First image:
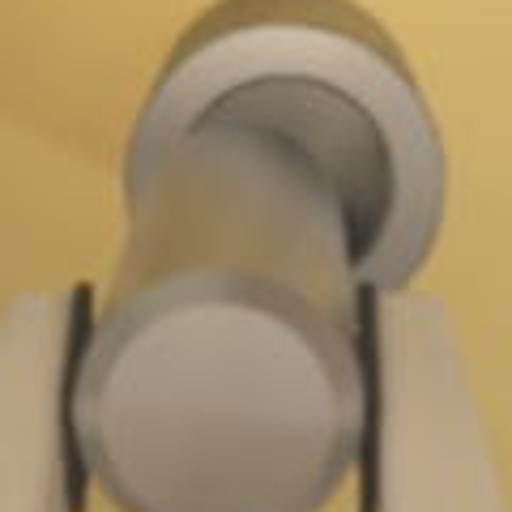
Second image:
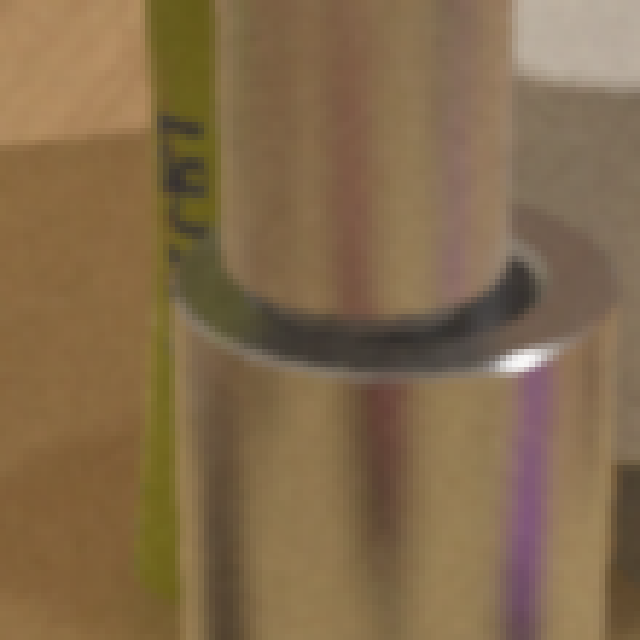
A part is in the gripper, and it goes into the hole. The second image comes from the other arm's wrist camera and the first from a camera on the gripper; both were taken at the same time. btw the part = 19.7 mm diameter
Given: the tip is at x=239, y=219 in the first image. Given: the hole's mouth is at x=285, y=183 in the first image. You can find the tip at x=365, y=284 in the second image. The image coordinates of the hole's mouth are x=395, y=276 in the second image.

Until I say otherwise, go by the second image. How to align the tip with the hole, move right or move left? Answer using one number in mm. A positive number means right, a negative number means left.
2.1
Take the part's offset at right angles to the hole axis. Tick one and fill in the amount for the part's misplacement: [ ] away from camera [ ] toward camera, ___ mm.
Toward camera, 5.1 mm
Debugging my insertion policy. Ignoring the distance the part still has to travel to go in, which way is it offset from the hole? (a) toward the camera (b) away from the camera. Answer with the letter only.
a
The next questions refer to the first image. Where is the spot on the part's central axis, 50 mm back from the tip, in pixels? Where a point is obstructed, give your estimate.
x=226, y=340
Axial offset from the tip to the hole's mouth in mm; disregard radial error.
1.6 mm
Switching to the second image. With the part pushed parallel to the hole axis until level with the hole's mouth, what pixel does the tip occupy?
x=365, y=307
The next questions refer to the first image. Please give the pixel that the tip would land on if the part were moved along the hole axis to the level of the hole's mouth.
x=240, y=216
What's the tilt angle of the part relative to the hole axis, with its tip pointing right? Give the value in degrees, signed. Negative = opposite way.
0
